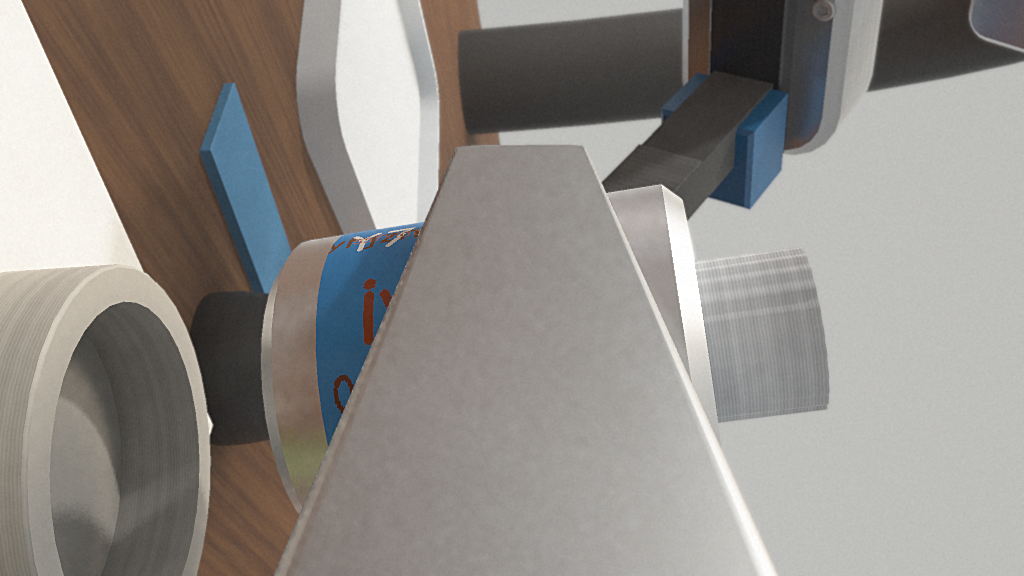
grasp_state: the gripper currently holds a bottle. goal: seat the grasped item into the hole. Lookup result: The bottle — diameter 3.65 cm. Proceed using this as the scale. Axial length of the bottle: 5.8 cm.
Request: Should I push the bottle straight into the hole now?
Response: No. Tilt the bottle's tail end 4° down in the image and 6° farther from the camera, pivoting on its leading end. Shift the bottle 7 mm down in the image and 5 mm closer to the camera. Then push it straight in.

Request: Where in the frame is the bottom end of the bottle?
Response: [318, 394]

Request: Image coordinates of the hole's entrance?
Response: [136, 466]

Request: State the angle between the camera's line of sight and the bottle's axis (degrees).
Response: 70°

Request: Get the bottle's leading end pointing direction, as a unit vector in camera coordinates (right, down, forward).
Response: [-0.98, 0.14, 0.15]

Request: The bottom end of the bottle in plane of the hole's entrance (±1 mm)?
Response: No

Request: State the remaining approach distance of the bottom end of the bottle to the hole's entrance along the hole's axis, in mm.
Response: 20 mm

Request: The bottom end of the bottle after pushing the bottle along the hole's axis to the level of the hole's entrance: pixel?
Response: [154, 403]

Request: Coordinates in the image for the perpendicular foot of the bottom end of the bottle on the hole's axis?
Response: [308, 456]
